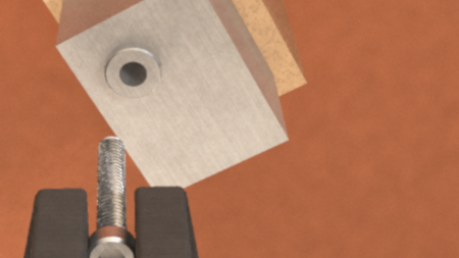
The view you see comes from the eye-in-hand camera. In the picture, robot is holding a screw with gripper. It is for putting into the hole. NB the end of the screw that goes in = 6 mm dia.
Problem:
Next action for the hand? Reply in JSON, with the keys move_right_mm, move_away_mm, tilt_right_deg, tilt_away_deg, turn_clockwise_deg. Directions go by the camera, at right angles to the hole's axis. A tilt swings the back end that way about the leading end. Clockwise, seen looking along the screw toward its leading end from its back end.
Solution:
{"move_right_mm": 4.3, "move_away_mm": -10.5, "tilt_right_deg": -2, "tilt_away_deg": 0, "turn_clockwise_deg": 0}
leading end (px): (111,147)
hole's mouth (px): (133,74)
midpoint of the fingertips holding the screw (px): (111,221)
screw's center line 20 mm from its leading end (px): (111,200)
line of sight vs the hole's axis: 28°
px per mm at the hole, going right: 4.5
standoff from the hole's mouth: 14 mm
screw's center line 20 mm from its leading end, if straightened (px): (108,200)
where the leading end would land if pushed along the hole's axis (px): (112,114)
